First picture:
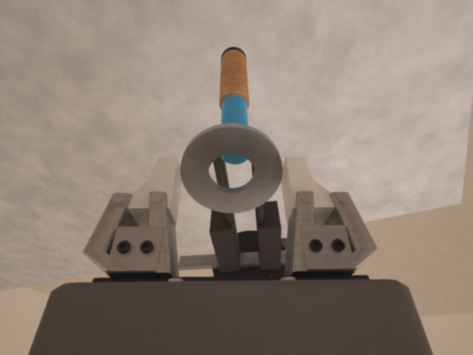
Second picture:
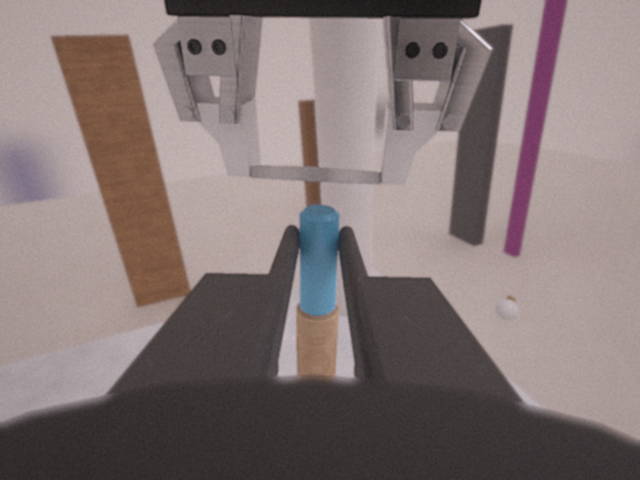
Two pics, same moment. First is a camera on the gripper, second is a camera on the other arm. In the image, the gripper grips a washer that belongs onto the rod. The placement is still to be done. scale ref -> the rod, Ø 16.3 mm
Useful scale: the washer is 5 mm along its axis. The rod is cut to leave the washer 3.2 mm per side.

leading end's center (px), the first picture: [231, 169]
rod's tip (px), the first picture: [235, 156]
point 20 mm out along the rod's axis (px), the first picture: [235, 186]
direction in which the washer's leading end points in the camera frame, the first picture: [-0.02, -0.56, 0.83]
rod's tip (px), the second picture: [319, 209]
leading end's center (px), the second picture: [315, 181]
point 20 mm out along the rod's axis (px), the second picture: [320, 159]
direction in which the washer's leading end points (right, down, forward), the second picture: [-0.05, 0.99, 0.16]
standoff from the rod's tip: 10.9 mm
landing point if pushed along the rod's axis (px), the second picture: [315, 207]
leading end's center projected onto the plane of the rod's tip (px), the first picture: [231, 154]
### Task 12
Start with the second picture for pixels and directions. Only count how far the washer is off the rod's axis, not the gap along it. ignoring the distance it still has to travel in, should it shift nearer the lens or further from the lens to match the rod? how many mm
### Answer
nearer the lens, 2.0 mm
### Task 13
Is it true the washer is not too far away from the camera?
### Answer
No
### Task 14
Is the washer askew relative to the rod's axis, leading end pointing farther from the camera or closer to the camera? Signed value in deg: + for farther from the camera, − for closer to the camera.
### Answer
-16
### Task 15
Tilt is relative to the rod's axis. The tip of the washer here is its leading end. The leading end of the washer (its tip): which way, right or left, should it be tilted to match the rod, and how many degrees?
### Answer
Right, 2°
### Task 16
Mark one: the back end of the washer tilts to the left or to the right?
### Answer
right
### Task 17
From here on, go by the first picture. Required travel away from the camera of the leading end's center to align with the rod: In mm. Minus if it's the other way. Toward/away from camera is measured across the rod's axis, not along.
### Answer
1.9
